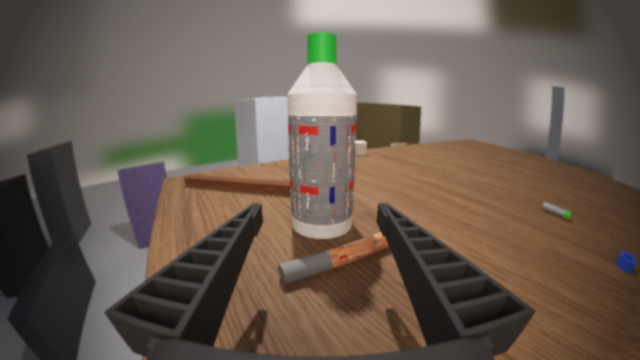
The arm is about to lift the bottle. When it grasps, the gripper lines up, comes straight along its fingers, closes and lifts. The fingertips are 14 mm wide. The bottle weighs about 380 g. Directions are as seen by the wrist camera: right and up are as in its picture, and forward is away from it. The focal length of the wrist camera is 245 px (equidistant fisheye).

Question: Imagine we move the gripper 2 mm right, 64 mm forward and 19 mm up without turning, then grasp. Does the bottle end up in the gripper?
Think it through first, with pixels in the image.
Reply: Open fingertips: [280, 182] and [363, 182]
Their height above the table: 58 mm
Way in: clear.
The fingers overlap it by 3 mm from their tips.
They only catch its edge, so the first finger pushes it aside.
Answer: No.

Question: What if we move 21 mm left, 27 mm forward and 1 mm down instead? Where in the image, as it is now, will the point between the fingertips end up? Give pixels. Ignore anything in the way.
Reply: [291, 210]

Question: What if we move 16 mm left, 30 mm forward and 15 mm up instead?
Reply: [299, 189]

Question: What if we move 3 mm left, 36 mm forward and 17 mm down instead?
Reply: [316, 227]

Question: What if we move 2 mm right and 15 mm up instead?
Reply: [323, 190]
